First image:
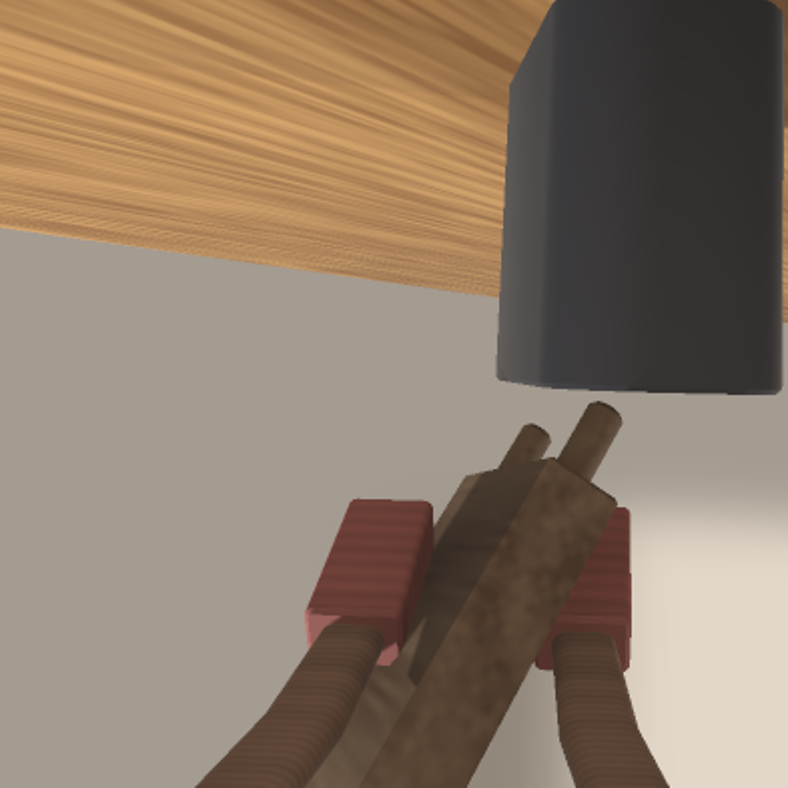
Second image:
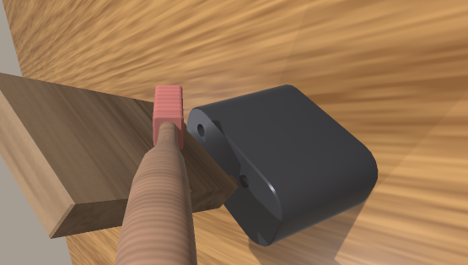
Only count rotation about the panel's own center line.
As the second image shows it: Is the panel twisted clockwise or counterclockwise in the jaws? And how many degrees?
24° clockwise

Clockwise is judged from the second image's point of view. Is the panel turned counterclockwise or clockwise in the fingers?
clockwise

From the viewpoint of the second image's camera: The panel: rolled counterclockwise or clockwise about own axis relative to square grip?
clockwise
